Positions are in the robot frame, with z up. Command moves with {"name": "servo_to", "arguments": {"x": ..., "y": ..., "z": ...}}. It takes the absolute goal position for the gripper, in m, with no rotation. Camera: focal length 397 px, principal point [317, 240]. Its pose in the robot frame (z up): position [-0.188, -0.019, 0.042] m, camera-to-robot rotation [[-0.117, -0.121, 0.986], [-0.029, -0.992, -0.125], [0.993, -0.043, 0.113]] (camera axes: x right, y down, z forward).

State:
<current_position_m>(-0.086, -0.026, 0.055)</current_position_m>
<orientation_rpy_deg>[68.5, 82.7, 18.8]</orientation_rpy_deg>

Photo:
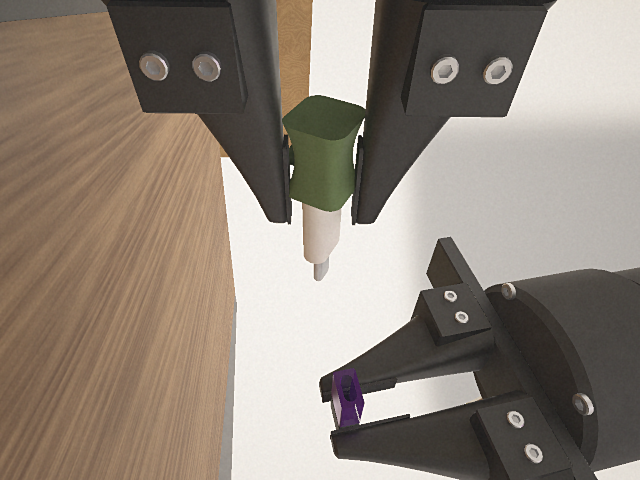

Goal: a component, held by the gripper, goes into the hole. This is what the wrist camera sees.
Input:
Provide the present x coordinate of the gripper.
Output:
-0.086
